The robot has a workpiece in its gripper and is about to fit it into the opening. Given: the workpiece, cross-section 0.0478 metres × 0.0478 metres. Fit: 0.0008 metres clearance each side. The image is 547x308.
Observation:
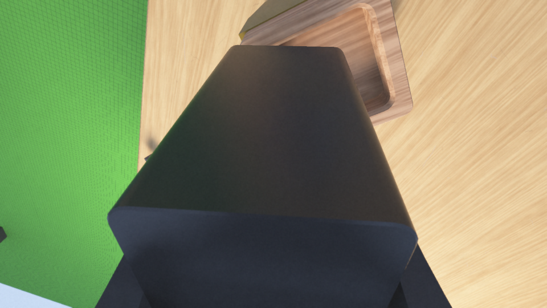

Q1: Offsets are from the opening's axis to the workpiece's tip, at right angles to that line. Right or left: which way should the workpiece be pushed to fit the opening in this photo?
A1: It should be pushed to the right.
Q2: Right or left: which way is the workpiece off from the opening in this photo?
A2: It's off to the left.
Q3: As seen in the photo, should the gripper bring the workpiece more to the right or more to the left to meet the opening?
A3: It should bring it more to the right.
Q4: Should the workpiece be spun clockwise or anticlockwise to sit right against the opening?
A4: anticlockwise
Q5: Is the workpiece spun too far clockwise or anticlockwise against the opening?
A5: clockwise
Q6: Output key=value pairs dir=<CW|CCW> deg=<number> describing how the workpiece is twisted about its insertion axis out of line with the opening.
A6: dir=CW deg=25
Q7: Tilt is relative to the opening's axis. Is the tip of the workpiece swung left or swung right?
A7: It's swung right.
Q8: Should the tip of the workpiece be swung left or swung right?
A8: It should be swung left.
